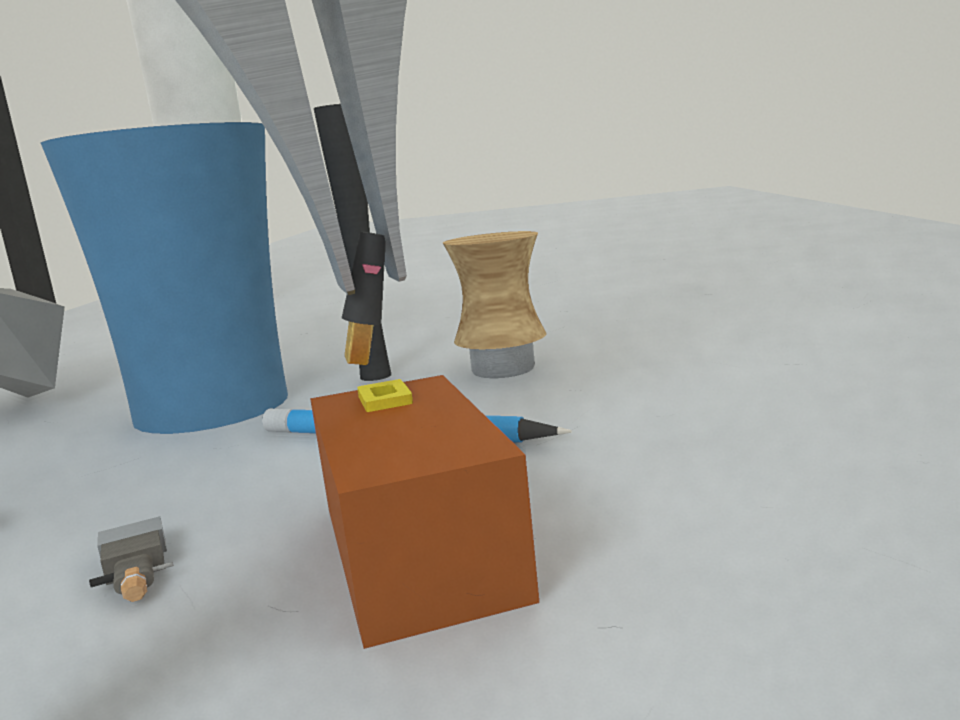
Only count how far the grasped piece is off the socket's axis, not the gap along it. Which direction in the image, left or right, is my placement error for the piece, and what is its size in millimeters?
Left, 6.4 mm
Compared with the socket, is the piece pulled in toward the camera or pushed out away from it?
Pushed out
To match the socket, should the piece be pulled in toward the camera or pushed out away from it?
Pulled in
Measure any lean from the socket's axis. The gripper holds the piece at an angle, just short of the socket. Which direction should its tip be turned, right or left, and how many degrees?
Right, 16 degrees
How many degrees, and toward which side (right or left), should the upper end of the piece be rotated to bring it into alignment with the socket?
16° to the left
